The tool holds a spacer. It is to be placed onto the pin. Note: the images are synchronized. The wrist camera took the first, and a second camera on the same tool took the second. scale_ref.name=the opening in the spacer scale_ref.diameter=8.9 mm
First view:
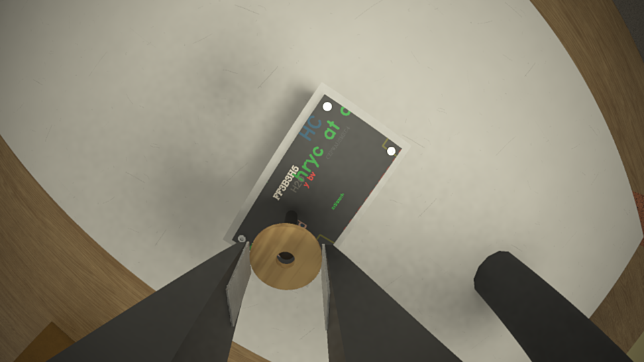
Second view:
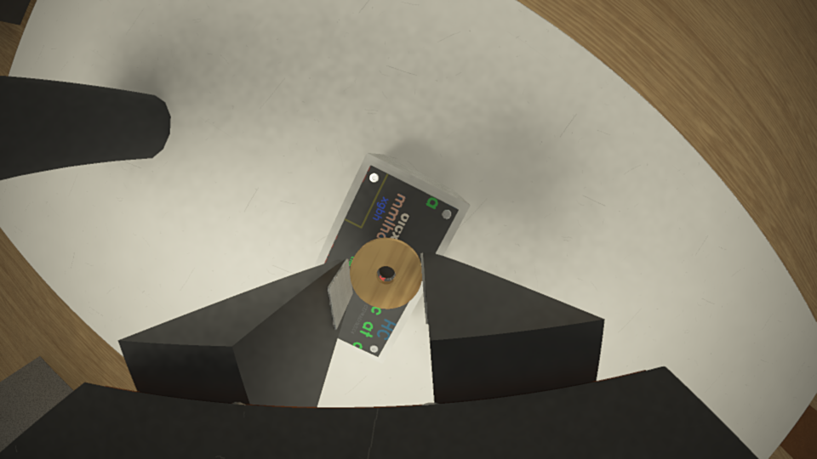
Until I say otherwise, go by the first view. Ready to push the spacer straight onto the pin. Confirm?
Yes. It's lined up and straight, so push it straight on.
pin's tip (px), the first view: (286, 252)
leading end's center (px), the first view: (286, 255)
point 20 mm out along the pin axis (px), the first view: (283, 274)
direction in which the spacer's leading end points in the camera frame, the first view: [-0.04, -0.25, 0.97]
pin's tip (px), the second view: (387, 270)
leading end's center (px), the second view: (386, 272)
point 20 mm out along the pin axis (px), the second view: (383, 284)
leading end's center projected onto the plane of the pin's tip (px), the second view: (387, 270)
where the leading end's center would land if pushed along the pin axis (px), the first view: (286, 252)
